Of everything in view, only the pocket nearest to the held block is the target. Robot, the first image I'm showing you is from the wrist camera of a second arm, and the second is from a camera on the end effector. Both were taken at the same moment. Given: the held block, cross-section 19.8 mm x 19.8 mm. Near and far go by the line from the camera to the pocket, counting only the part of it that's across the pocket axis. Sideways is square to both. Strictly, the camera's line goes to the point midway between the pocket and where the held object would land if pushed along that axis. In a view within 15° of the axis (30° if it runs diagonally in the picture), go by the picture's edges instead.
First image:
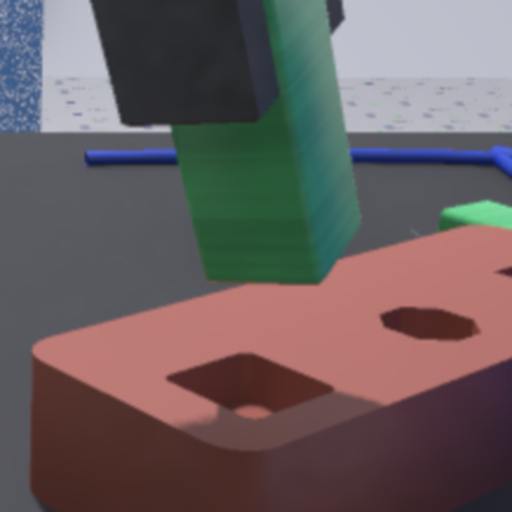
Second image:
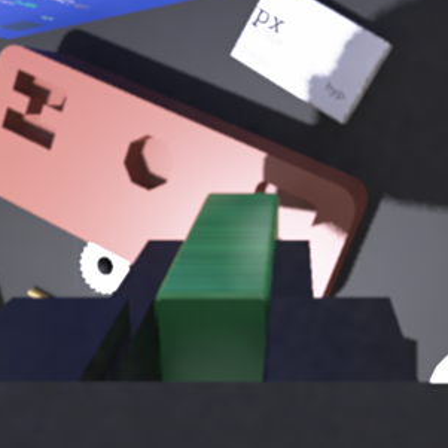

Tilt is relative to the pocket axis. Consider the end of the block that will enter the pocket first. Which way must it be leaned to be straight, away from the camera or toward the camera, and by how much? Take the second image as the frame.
Toward the camera, 9°
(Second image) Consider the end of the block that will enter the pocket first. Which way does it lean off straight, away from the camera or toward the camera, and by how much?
Away from the camera, 9°
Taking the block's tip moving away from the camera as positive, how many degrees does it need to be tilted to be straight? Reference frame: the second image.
-9°
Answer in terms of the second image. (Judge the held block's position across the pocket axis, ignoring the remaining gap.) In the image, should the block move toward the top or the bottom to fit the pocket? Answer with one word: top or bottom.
bottom
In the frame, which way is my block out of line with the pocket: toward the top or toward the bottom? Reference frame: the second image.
top
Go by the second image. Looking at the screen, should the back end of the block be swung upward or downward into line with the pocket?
upward
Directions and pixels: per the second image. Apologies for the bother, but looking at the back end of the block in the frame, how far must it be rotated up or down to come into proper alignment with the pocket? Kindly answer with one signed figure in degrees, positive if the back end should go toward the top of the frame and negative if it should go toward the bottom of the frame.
+16°
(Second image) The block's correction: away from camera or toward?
Toward the camera.
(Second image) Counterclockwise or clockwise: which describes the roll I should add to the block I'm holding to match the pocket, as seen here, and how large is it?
Clockwise, 20°.
